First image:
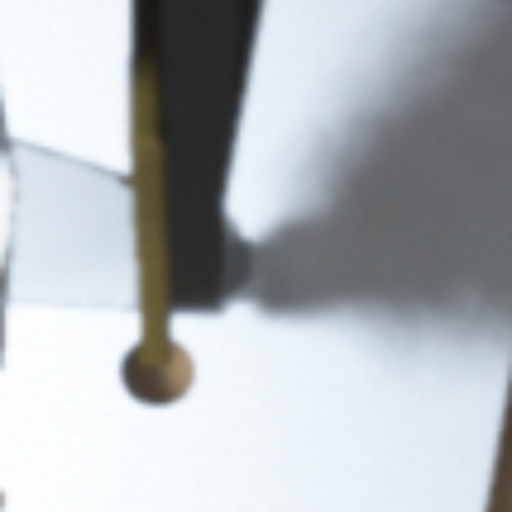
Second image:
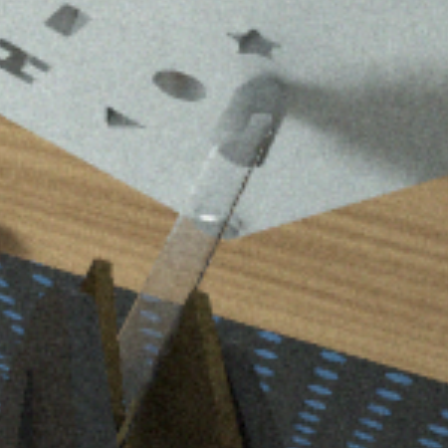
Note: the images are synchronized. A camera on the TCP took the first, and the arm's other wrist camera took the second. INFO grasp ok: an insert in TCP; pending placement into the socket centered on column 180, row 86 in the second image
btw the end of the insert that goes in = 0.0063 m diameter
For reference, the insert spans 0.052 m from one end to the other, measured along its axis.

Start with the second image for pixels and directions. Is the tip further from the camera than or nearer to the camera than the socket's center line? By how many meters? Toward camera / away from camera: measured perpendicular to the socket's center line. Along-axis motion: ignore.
nearer, 0.0065 m

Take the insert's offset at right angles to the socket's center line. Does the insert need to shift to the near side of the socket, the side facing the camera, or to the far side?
far

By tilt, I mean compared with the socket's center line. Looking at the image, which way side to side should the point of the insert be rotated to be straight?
Left

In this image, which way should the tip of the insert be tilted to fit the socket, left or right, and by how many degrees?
Left, 8 degrees

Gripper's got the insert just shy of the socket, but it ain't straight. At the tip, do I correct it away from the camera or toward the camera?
Toward

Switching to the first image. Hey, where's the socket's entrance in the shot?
(157, 371)

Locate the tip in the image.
(239, 271)

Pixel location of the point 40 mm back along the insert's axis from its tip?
(63, 230)

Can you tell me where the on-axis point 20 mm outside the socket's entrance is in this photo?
(115, 375)

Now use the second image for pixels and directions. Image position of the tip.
(265, 89)

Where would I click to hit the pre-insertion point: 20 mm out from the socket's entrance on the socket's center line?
(126, 242)

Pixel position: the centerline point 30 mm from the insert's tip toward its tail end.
(149, 328)

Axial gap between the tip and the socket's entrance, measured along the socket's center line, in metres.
0.0005 m

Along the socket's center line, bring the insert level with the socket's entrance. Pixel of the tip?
(267, 85)

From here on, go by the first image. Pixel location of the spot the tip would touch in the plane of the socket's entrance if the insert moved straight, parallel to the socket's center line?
(239, 271)
